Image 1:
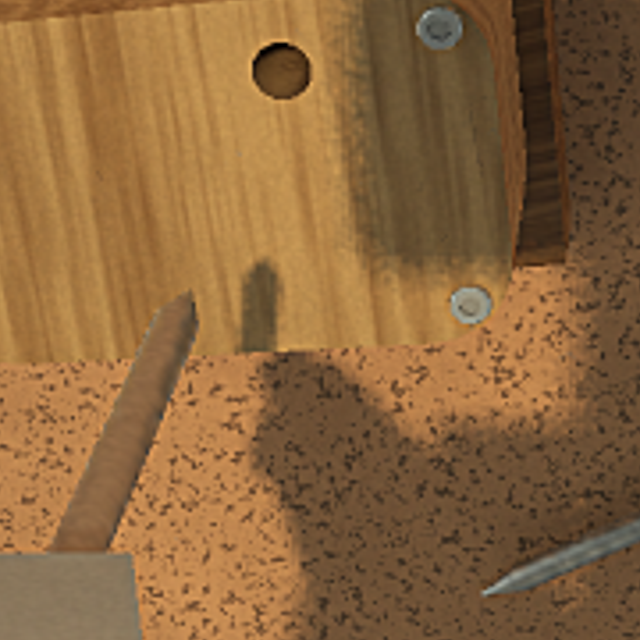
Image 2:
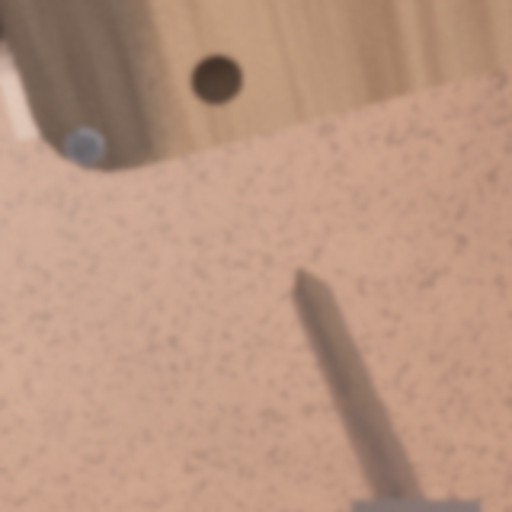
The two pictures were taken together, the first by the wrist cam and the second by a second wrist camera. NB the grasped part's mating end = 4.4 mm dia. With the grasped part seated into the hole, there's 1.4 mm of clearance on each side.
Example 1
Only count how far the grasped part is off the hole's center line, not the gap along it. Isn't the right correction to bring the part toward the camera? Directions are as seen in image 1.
Yes
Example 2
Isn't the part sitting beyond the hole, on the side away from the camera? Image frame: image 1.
Yes
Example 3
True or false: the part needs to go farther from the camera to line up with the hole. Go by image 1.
False
